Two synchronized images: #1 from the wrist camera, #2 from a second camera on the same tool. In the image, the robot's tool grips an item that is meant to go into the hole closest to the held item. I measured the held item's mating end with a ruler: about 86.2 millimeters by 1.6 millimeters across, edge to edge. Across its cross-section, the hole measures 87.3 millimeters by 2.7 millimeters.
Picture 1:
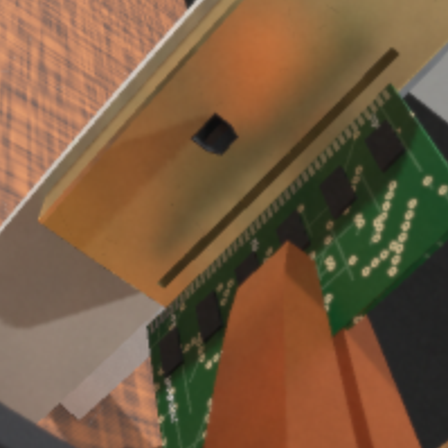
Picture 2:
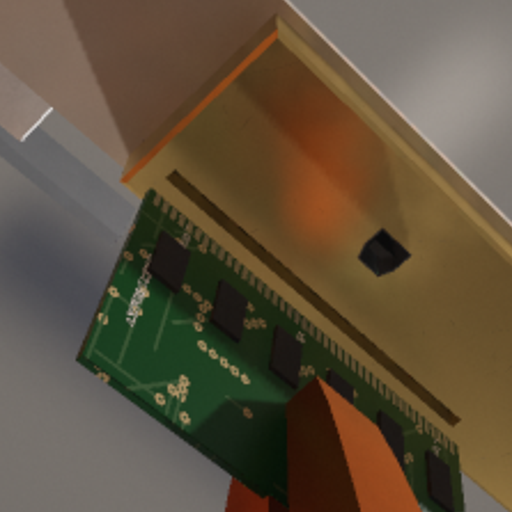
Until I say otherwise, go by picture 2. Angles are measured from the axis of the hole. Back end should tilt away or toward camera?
toward
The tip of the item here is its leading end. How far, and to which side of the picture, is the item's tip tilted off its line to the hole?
6.5° to the right
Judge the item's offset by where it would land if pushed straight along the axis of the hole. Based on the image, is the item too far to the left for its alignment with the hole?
Yes
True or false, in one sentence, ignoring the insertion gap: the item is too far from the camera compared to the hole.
False, it is not too far from the camera.
